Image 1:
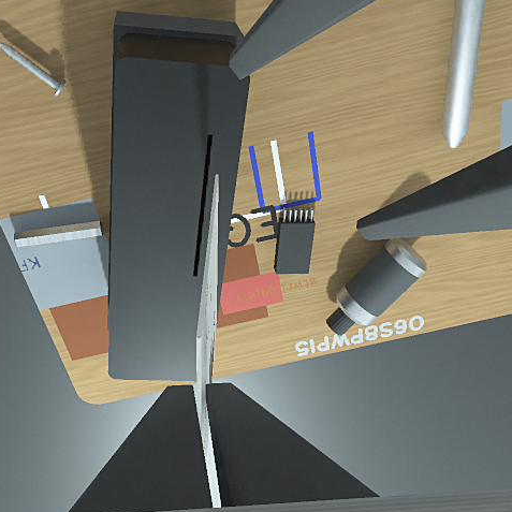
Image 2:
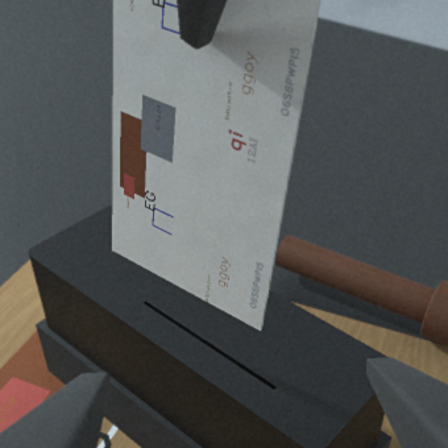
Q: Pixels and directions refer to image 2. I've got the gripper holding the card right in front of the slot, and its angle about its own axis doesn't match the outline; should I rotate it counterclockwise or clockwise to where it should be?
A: Rotate it 6° clockwise.
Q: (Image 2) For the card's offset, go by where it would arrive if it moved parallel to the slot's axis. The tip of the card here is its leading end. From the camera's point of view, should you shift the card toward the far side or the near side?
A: The near side
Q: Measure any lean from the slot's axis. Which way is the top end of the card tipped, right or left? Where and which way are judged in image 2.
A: It's tipped right.
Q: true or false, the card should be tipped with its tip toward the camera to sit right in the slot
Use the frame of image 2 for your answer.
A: false
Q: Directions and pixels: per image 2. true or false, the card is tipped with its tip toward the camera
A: true
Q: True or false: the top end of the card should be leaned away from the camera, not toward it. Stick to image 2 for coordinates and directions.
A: False
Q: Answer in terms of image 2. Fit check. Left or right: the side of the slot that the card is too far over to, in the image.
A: Left
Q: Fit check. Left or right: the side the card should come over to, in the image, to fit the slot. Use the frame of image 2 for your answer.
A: Right
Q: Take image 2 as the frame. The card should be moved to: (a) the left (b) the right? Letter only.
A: b
